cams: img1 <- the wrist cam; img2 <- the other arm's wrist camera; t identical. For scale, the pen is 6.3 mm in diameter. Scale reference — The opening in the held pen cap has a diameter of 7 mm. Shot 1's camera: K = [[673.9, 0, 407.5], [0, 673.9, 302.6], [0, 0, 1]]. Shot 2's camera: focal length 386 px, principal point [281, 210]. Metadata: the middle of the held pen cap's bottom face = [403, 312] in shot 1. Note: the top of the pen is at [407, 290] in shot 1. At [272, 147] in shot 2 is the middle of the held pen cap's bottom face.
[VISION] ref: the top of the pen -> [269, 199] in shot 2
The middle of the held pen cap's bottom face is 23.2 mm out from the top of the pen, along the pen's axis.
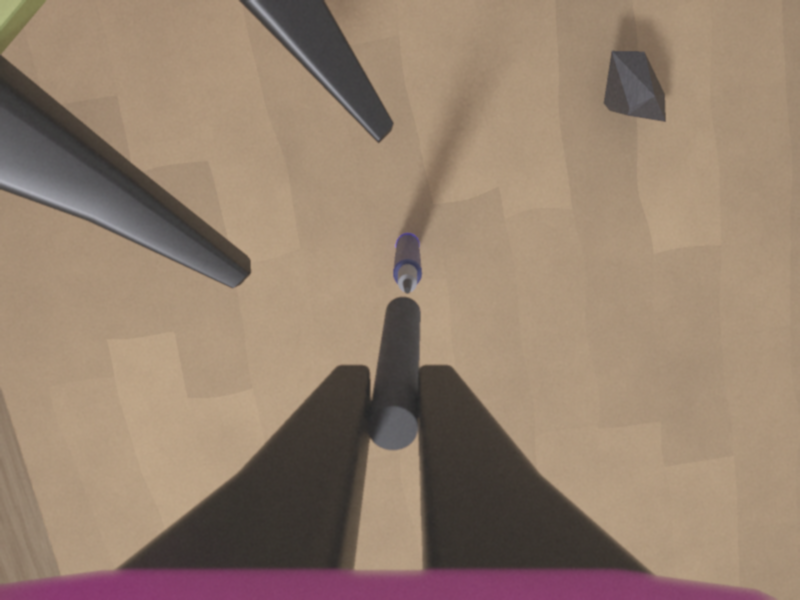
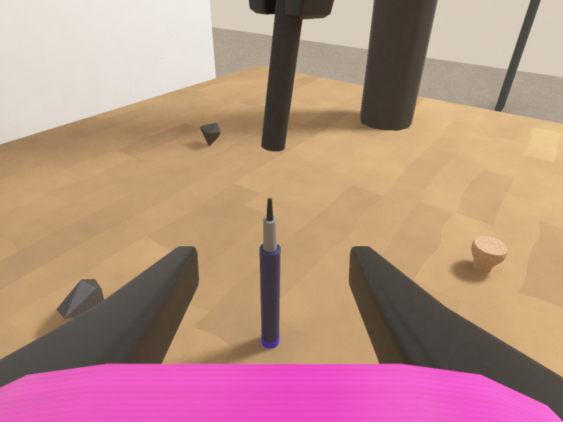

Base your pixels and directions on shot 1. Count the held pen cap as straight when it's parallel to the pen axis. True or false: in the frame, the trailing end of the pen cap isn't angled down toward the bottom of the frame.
False

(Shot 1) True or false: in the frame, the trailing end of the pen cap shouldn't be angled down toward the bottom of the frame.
True

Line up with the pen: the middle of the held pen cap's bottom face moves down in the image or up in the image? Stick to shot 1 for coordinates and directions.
up

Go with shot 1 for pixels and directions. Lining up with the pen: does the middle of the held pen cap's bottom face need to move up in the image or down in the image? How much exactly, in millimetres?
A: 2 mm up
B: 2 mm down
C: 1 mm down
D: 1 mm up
D

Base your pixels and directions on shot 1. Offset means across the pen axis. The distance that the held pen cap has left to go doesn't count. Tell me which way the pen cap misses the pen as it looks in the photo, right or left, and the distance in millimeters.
Left, 1 millimeter

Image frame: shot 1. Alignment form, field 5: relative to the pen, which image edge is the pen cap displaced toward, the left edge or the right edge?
Left edge
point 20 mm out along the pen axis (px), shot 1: [407, 307]
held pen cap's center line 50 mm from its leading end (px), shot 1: [393, 412]
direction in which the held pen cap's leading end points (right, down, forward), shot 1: [0.03, -0.36, 0.93]
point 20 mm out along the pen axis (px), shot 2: [269, 154]
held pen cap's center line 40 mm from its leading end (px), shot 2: [286, 32]
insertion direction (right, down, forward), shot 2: [-0.01, 0.83, 0.56]
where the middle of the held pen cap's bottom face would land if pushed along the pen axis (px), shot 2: [272, 199]
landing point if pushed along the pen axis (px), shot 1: [403, 293]

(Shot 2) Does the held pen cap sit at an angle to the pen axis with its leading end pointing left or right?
left

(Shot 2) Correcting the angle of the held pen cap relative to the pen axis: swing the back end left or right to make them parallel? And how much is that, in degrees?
left, 7 deg
